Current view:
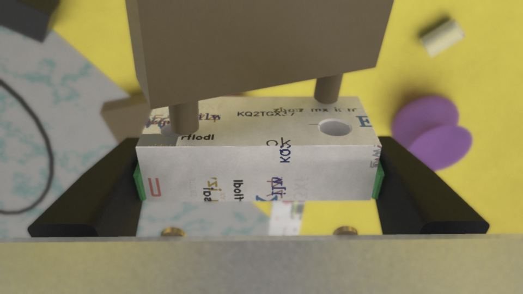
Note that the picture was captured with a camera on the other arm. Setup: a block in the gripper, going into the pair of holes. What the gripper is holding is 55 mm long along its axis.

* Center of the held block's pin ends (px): (260,112)
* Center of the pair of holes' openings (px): (255,127)
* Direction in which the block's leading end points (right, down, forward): [-0.07, 0.78, 0.63]
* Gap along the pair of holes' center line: 2.2 mm
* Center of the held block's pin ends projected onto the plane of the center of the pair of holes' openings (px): (260,118)

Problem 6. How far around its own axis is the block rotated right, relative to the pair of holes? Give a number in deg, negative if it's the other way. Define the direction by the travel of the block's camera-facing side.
25

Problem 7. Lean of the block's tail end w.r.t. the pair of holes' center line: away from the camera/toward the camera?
Toward

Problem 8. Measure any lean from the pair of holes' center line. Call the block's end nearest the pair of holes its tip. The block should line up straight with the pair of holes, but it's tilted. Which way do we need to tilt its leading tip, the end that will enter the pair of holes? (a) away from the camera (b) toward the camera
b

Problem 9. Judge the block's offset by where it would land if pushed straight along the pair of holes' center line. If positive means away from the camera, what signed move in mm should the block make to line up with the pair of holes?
-5.1 mm

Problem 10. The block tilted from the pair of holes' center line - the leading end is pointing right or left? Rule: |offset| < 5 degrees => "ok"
ok
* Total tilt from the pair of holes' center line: 6 degrees
